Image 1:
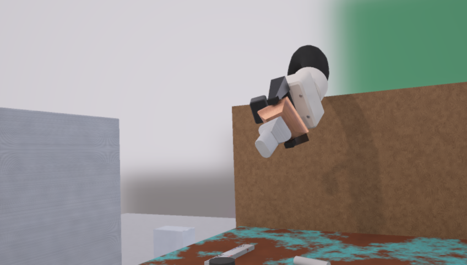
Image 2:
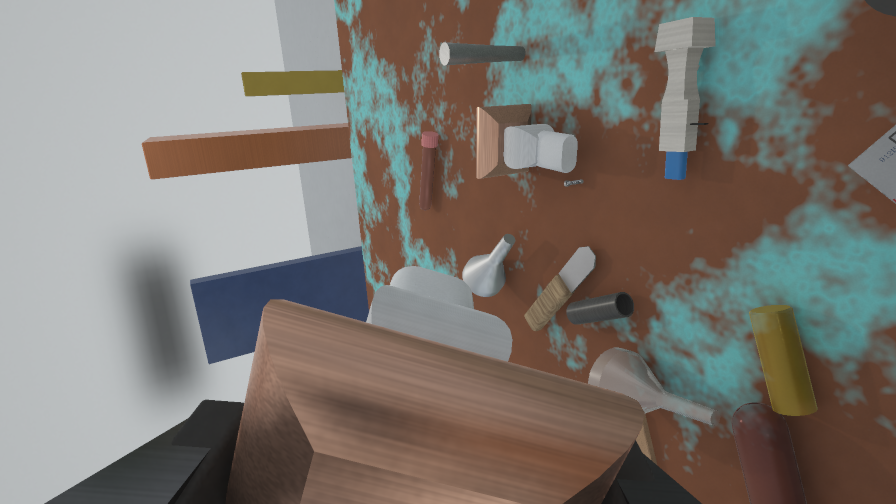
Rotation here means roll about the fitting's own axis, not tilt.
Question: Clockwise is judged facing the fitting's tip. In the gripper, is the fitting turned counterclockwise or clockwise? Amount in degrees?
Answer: counterclockwise, 12°
